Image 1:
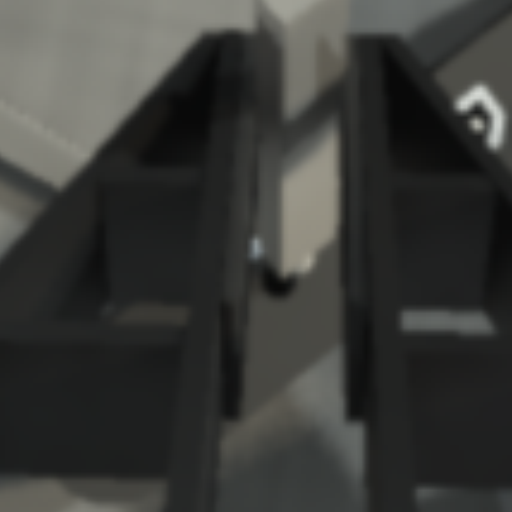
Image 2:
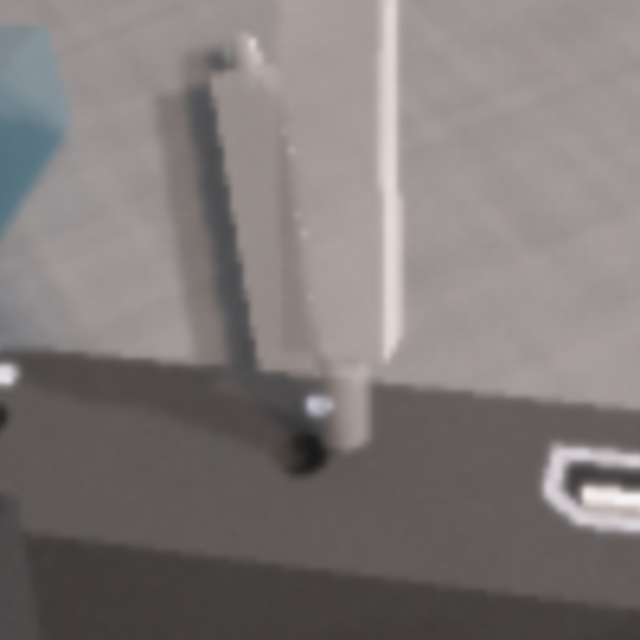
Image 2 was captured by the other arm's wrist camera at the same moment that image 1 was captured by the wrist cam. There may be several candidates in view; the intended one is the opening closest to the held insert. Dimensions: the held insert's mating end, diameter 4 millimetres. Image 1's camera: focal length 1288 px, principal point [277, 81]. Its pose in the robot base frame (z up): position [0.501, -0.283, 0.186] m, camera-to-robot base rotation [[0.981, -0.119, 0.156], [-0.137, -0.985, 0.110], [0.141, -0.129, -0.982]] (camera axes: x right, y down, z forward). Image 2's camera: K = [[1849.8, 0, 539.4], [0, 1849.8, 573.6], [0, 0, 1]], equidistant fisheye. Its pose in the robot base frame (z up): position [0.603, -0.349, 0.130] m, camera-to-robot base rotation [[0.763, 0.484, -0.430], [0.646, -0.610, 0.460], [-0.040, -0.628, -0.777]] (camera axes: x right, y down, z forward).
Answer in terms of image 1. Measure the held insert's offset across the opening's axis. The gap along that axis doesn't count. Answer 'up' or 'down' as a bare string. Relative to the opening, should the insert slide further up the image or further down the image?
down
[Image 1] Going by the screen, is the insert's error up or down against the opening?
The error is up on the screen.
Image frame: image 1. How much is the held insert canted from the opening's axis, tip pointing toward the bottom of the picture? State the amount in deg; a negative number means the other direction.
13.6
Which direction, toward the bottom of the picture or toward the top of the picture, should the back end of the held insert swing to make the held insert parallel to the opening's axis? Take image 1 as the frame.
Down
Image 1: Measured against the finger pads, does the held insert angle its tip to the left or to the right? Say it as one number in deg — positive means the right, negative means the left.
0.0
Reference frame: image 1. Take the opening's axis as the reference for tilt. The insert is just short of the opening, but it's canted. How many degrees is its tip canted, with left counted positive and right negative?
-8.3°
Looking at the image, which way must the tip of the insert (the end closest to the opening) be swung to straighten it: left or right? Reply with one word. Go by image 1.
left
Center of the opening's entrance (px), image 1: [278, 280]
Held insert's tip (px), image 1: [296, 258]
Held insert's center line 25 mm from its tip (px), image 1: [297, 203]
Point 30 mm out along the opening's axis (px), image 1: [320, 287]
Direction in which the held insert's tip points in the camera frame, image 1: [0.01, 0.36, 0.93]
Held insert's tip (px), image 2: [343, 436]
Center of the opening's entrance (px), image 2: [301, 454]
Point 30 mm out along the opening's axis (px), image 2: [242, 148]
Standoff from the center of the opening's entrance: 2 mm
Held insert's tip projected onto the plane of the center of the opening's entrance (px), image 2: [345, 450]
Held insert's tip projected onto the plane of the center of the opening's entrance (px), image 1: [294, 258]
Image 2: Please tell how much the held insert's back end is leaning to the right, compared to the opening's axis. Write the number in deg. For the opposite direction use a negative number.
7.7
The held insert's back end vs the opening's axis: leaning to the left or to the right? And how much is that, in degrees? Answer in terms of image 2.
7.7° right
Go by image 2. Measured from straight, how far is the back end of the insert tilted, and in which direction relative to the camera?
14.2°, away from the camera
